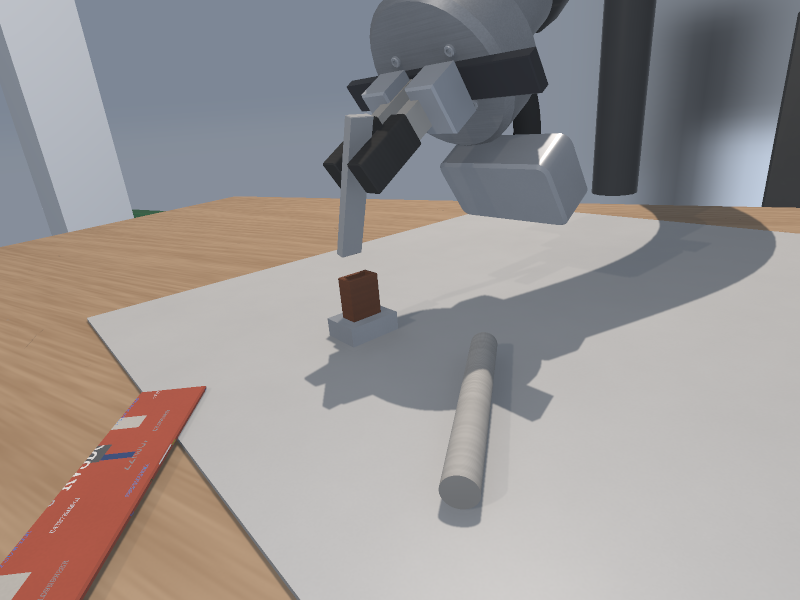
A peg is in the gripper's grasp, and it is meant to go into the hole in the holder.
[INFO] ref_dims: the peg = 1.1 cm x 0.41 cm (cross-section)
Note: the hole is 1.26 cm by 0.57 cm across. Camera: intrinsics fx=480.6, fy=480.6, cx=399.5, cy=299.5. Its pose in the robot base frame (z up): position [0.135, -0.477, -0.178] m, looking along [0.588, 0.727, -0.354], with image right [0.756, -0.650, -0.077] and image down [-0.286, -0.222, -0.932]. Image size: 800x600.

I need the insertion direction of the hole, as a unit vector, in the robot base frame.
[0.00, 0.00, -1.00]
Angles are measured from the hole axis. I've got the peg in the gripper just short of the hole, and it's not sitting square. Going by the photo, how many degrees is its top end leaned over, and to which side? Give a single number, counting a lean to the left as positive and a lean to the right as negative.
-9.7°
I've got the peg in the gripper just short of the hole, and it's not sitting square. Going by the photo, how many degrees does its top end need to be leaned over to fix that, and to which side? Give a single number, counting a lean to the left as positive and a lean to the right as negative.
9.7°
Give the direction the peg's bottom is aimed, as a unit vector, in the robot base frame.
[-0.01, 0.29, -0.96]
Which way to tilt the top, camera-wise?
Away from the camera.
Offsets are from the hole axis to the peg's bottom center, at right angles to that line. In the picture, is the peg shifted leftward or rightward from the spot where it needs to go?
It's shifted leftward.
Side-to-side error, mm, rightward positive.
-2.7 mm
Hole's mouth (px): (357, 275)
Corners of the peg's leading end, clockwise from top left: (336, 254), (356, 249), (361, 252), (342, 258)
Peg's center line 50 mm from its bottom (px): (357, 145)
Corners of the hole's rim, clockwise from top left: (343, 277), (364, 270), (371, 272), (350, 279)
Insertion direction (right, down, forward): [0.08, 0.93, 0.35]
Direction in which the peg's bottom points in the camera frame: [-0.12, 0.83, 0.54]
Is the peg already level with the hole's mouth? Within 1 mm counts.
No
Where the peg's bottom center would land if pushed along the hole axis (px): (352, 276)
